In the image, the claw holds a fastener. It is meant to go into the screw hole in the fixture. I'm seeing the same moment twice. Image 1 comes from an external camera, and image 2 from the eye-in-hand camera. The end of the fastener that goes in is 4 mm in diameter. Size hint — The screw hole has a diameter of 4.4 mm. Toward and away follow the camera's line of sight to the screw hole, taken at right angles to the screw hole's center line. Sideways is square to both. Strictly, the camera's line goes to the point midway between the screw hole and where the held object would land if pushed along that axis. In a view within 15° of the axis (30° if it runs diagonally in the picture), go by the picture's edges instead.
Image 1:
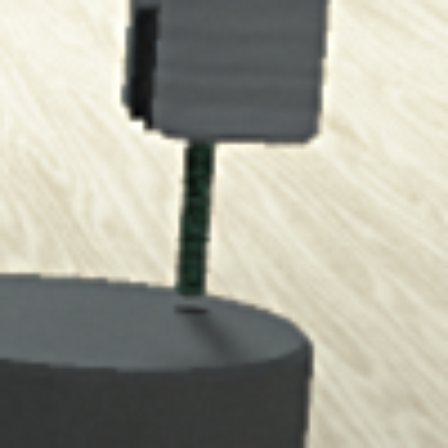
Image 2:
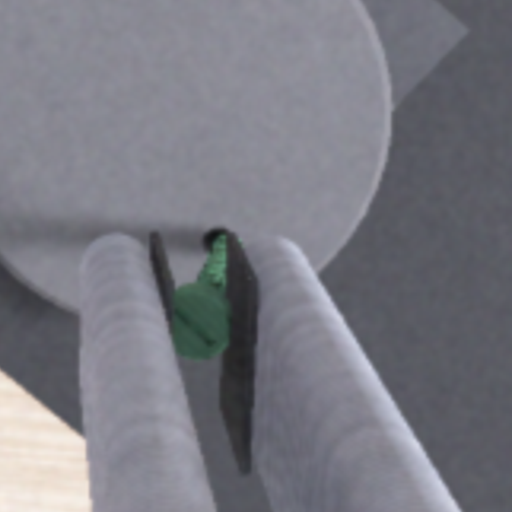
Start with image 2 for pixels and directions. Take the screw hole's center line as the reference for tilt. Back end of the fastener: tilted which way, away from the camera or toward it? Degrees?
Toward the camera, 11.3°

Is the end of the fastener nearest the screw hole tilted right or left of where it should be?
right
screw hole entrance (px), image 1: [191, 310]
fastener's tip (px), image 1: [190, 290]
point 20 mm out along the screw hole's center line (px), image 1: [203, 150]
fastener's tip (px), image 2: [229, 249]
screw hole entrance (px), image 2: [218, 243]
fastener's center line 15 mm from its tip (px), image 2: [213, 284]
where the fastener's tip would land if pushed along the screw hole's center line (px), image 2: [226, 242]
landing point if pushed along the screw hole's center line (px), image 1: [188, 308]

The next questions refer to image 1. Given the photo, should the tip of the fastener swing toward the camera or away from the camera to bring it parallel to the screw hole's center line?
toward

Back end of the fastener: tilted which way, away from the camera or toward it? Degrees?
Toward the camera, 17.2°
